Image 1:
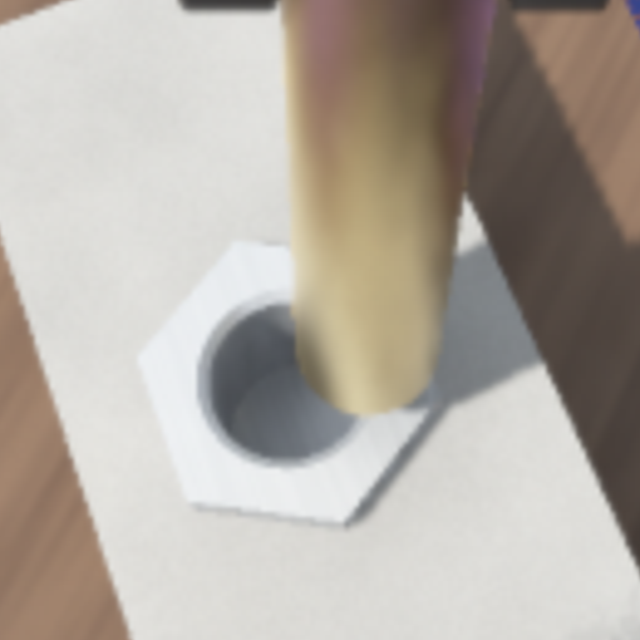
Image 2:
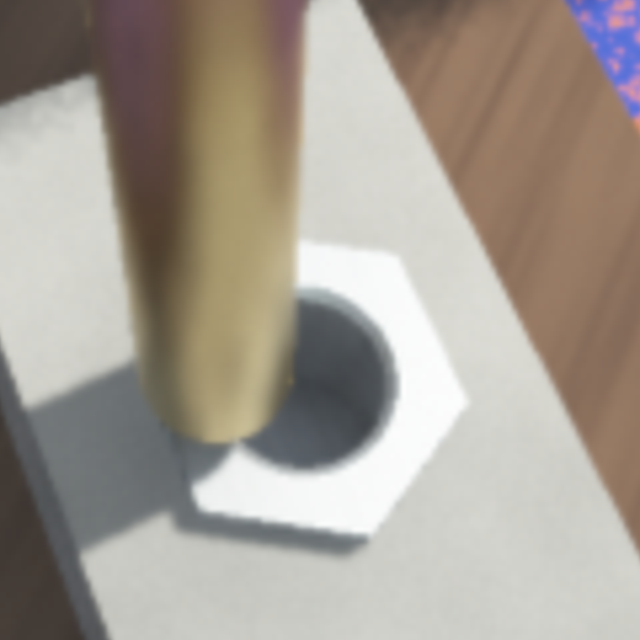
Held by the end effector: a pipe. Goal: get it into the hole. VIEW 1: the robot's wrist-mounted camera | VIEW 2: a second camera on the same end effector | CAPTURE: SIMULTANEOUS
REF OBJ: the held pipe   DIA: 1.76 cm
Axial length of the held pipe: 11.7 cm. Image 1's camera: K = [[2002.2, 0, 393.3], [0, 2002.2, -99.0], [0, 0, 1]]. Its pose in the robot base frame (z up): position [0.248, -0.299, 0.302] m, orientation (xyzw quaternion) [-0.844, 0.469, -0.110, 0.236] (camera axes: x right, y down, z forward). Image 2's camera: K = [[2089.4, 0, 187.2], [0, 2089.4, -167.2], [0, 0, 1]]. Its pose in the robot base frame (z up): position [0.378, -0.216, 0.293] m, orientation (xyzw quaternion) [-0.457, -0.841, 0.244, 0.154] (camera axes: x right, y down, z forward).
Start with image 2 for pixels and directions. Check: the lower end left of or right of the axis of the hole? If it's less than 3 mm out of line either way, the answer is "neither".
Left

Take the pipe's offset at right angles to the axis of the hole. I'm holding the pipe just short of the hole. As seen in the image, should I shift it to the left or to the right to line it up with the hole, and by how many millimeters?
To the right, 9.9 mm

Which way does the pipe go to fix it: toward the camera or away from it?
Away from the camera, 3.5 mm.

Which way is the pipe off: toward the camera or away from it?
Toward the camera, 3.5 mm.

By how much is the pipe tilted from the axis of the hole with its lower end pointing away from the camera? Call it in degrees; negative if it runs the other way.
+1

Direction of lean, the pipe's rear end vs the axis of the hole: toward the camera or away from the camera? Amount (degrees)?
Toward, 1 deg

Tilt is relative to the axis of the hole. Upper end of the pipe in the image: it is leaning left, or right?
left
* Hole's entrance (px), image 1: [287, 376]
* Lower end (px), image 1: [367, 343]
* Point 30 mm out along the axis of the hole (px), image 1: [265, 297]
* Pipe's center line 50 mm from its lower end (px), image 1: [377, 186]
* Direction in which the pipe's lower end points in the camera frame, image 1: [-0.03, 0.50, 0.86]
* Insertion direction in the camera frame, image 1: [0.04, 0.50, 0.86]
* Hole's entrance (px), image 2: [301, 378]
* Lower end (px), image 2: [215, 364]
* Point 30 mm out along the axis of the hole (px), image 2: [324, 281]
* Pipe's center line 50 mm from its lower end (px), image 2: [205, 181]
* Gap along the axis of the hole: 8.3 mm
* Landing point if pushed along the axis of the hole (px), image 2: [212, 389]
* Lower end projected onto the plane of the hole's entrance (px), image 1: [371, 364]

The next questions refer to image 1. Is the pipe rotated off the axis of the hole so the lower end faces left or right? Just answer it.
Left
